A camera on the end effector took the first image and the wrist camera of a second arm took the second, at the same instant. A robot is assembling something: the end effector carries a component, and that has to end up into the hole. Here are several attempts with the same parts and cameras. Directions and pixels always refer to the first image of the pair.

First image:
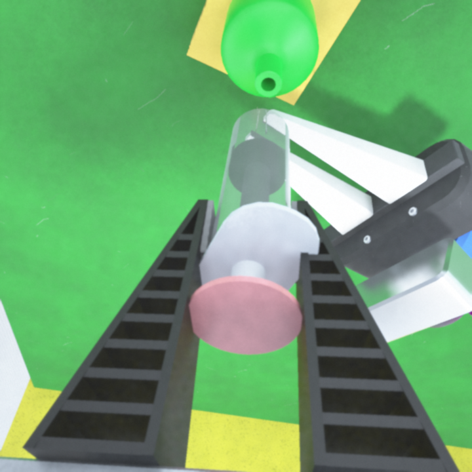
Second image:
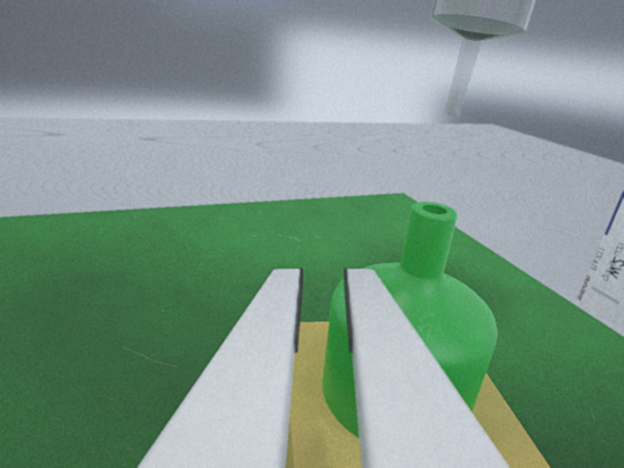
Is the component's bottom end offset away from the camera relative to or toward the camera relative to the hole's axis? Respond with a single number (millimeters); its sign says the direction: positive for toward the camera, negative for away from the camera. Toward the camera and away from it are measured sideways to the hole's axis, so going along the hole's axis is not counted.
1
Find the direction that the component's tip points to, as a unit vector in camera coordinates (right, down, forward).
[0.09, -0.65, 0.76]
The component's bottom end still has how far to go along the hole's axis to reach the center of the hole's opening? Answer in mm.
25 mm

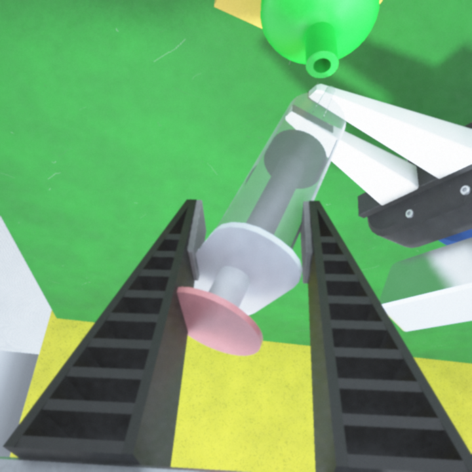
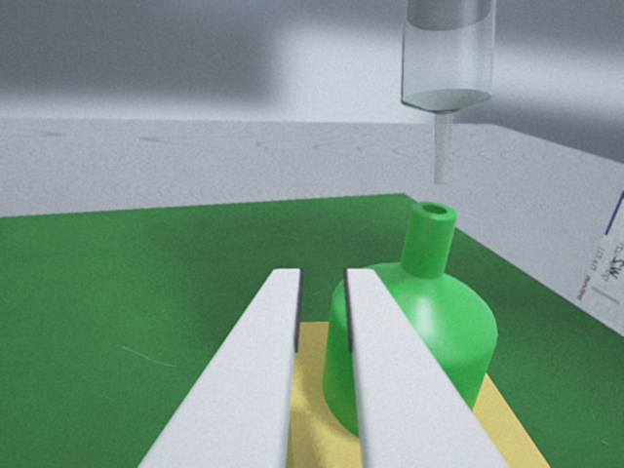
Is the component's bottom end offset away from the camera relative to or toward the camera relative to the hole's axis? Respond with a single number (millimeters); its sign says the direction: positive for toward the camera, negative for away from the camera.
-5
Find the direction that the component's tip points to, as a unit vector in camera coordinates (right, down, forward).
[0.39, -0.72, 0.57]
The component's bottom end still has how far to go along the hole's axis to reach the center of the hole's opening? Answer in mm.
9 mm

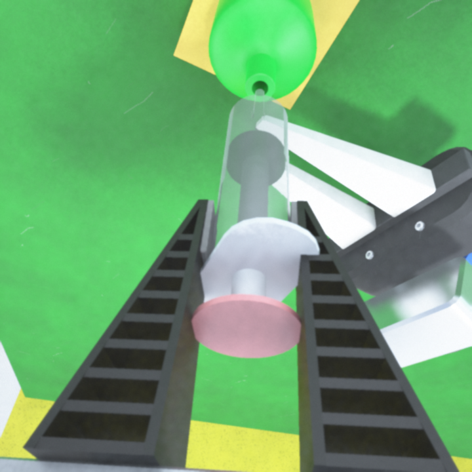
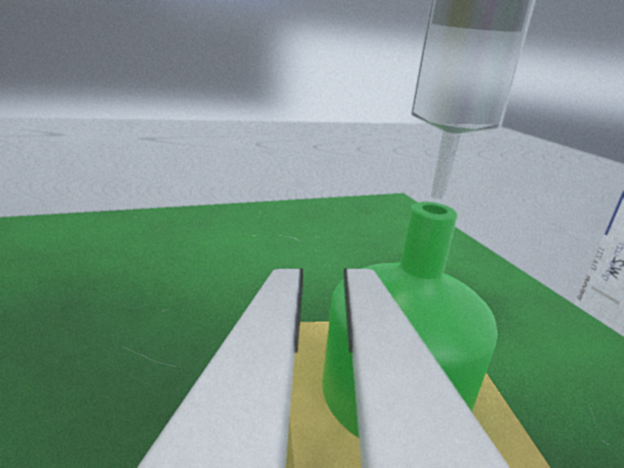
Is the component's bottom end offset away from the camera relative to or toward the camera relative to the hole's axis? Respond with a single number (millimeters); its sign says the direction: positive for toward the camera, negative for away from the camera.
0
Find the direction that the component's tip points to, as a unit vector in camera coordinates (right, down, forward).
[0.07, -0.74, 0.67]
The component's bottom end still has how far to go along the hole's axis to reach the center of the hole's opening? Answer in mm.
4 mm

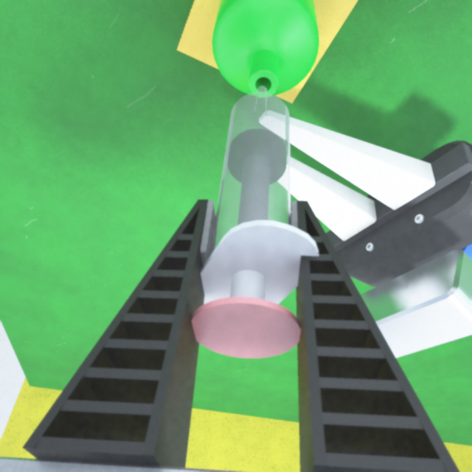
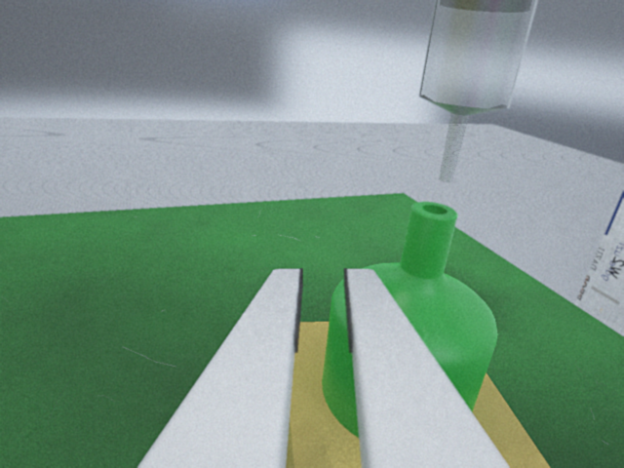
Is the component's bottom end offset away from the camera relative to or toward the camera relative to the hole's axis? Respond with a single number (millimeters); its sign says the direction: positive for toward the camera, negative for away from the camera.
2
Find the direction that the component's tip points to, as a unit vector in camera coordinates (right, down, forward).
[0.08, -0.75, 0.66]
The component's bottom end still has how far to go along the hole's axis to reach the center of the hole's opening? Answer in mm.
8 mm

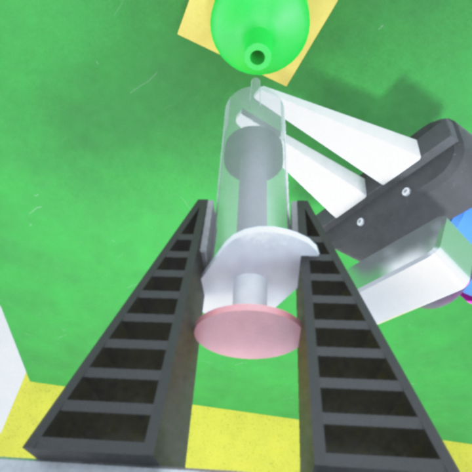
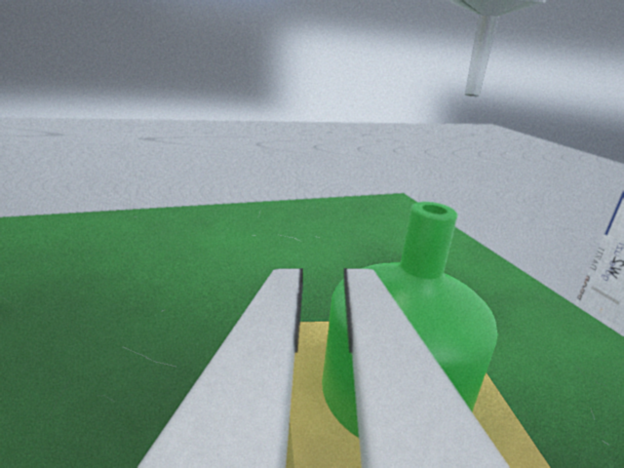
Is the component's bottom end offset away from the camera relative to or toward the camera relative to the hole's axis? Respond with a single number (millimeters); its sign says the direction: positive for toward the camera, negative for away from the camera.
4
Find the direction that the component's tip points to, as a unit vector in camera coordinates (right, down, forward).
[0.04, -0.78, 0.62]
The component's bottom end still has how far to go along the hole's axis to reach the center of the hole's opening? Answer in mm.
29 mm
